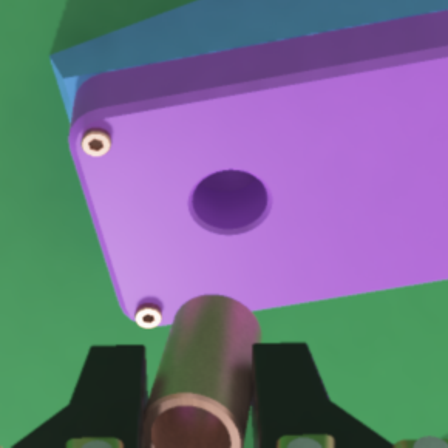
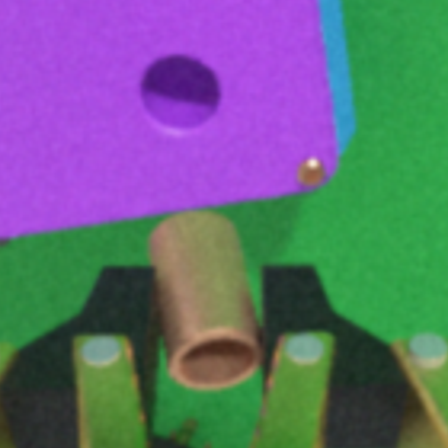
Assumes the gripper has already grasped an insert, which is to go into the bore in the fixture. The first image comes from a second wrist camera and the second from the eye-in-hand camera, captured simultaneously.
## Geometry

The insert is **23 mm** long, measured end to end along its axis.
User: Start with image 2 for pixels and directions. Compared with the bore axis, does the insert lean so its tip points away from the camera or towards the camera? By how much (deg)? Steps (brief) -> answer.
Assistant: Tip at (193, 243)
20 mm back along its center line: (214, 347)
If it were straight, that would be at (184, 331)
The difference has a component of 15.7 px away from the camera
At about 5.38 px/mm, that's 15.7 / 5.38 = 2.9 mm
Its tail end leans asin(2.9 / 20) = 8° that way, so its tip points towards the camera
So: towards, 8 degrees
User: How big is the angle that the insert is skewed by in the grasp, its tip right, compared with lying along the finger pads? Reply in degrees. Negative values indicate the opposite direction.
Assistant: -10
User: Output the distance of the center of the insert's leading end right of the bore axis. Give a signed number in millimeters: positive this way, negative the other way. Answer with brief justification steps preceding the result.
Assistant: Tip at (193, 243), bore at (180, 96)
Gap along the axis ≈ 36.8 mm
Pushed straight in, it lands at (205, 123)
Its miss has a component of 28.2 px right
Scale that way ≈ 5.59 px/mm
Offset = 28.2 / 5.59 = 5.0 mm
So: 5.0
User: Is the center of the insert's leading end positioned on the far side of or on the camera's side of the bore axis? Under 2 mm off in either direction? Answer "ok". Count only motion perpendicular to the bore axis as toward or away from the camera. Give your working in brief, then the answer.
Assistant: Image 2: tip at (193, 243), bore at (180, 96)
Image 1: tip at (216, 333), bore at (230, 202)
Let g be the gap along the axis, d the offset away from image 2's camera, and s the offset to the right in image 2
s ≈ 5.0 mm
In image 2 it looks 20.9 mm out along the axis: 0.46 g + 0.89 d - 0.03 s = 20.9
In image 1 it looks 19.1 mm out along the axis: 0.64 g - 0.75 d - 0.18 s = 19.1
Solving: g = 36.7 mm, d = 4.7 mm
So: far side
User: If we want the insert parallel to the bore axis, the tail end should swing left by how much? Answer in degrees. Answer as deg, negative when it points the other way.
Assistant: 13
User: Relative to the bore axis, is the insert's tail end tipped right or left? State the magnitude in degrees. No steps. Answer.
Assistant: right, 13 degrees
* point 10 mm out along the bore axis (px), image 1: (233, 239)
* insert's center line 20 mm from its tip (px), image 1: (194, 425)
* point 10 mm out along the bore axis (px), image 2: (175, 124)
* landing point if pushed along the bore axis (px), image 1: (207, 180)
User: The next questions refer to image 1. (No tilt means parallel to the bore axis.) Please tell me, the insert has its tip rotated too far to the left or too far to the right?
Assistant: Too far to the right.
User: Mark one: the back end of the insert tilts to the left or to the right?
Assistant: left
